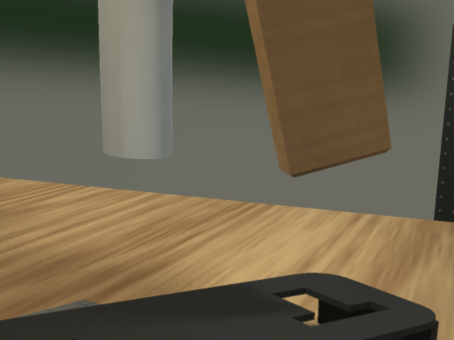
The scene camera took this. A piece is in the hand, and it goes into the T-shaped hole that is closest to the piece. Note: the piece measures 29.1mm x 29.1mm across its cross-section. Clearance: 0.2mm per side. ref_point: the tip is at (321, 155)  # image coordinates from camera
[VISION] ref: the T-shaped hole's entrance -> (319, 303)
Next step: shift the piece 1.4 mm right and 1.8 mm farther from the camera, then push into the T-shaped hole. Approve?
No. That move goes the wrong way. Swing the piece's upper end 13° right and 9° farther from the camera, pivoting on its tip. Turn it 16° counterclockwise, as seen from its upper end. Move the piece 1.4 mm right and 1.8 mm closer to the camera. Then push it straight in.

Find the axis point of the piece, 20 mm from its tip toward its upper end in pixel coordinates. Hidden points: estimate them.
(308, 80)

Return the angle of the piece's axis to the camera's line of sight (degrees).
75

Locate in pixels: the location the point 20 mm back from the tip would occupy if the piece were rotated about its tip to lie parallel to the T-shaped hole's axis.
(325, 79)
